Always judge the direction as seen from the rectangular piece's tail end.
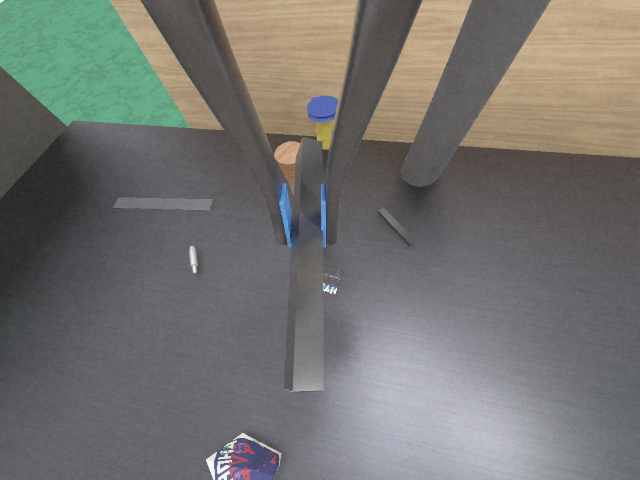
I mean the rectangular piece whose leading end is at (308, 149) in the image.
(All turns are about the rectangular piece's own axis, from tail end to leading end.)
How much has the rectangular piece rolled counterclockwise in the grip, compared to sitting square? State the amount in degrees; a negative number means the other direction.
-18.6
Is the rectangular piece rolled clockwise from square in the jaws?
yes
